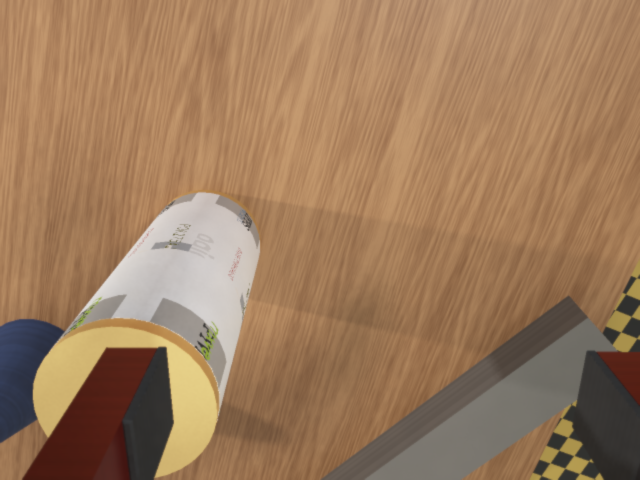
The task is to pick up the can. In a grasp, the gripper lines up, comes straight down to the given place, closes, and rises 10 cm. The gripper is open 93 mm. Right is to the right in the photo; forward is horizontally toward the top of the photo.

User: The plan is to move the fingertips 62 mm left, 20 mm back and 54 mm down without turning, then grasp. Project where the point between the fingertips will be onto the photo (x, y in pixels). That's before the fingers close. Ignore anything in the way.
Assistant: [168, 339]

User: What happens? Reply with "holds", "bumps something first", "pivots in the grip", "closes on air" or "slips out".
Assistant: holds

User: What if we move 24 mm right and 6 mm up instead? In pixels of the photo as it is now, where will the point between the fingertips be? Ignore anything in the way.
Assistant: [485, 404]

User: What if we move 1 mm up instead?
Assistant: [375, 390]

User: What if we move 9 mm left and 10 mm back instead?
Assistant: [333, 423]

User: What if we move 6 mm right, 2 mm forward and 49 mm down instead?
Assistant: [380, 285]

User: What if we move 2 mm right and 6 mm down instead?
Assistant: [382, 373]

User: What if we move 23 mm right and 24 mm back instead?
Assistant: [466, 471]

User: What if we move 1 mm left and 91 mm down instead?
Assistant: [351, 243]

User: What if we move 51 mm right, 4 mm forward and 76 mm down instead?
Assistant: [504, 247]
